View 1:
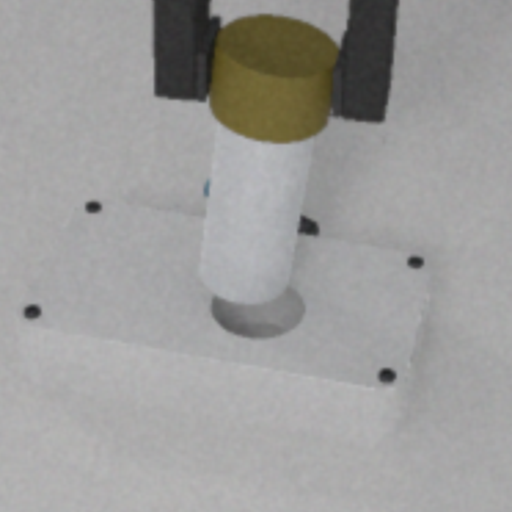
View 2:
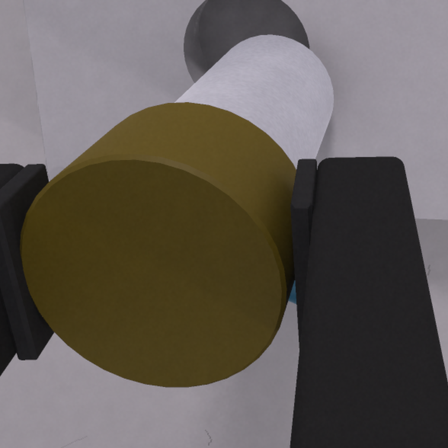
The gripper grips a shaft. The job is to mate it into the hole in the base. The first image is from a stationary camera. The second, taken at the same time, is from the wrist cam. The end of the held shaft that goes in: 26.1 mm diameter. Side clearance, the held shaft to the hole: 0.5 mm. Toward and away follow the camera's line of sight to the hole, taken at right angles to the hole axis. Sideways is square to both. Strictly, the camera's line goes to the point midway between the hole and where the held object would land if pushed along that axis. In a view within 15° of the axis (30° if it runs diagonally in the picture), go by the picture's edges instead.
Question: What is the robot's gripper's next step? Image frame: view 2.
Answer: Swing the shaft's rear end 5° to the right and 3° nearer to the camera, pivoting on its leading end. Move the shaft 9 mm to the left and 5 mm nearer to the camera. Then push it straight in.
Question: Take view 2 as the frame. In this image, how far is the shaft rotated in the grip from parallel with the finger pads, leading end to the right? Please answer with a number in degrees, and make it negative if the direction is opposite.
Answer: +6
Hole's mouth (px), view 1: (258, 307)
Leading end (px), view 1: (244, 274)
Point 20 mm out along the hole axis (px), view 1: (259, 252)
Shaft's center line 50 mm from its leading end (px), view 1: (266, 131)
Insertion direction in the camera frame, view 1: [-0.07, 0.80, 0.60]
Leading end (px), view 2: (273, 96)
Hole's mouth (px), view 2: (247, 53)
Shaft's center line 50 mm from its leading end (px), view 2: (211, 191)
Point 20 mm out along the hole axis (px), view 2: (233, 76)
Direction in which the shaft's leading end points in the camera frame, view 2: [0.09, -0.45, 0.89]
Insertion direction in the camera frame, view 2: [-0.01, -0.44, 0.90]
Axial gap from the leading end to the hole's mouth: 5 mm
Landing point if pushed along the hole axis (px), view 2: (275, 90)
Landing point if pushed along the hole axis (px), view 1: (244, 287)
